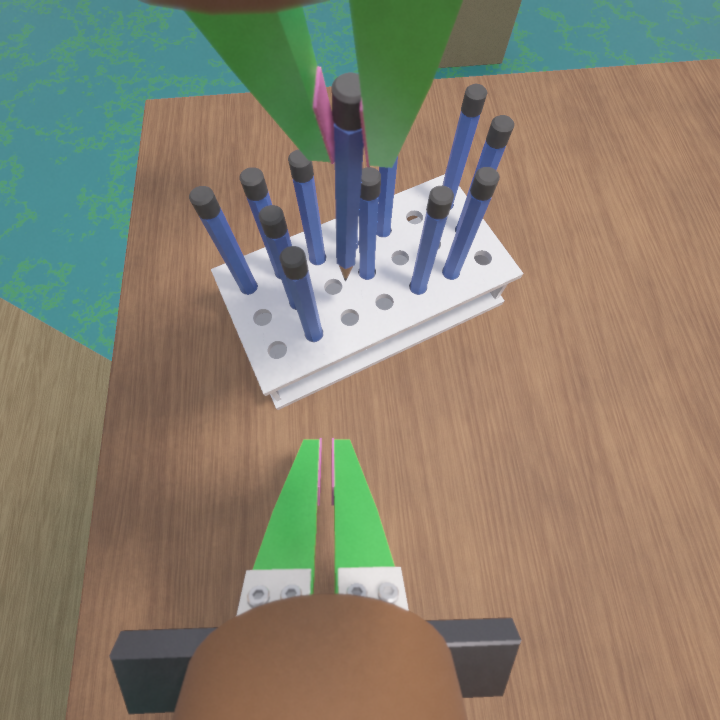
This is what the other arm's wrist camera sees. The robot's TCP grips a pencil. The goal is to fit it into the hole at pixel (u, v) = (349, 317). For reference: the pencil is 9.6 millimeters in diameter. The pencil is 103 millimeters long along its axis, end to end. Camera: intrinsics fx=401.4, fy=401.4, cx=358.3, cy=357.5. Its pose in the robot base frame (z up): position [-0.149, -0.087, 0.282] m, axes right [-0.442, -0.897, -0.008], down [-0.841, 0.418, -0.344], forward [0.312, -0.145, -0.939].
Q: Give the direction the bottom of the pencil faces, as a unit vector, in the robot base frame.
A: [0.09, 0.02, -1.00]
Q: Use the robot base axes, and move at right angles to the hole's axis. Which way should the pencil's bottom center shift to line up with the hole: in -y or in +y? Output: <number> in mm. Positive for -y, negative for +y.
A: -2.5
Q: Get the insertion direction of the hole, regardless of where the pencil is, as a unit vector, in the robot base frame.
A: [0.00, 0.00, -1.00]
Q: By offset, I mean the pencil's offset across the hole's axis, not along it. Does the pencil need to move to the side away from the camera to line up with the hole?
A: No
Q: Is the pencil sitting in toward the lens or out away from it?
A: out
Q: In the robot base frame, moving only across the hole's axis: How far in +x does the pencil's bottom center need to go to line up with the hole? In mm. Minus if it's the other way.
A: -8.4
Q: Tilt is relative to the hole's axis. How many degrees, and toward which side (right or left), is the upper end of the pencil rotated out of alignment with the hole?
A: 2.8° to the right
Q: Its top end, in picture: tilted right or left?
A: right
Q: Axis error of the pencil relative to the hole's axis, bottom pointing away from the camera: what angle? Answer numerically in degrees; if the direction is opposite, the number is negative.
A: +4.2
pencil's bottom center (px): (345, 280)
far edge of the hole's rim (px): (349, 308)
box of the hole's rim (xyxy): [340, 308, 359, 326]
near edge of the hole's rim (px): (350, 326)
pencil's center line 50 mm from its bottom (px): (347, 218)
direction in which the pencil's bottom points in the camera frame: [-0.05, 0.28, 0.96]
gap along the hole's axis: 23.6 mm
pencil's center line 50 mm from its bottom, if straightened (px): (340, 210)
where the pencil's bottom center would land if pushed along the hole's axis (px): (347, 303)
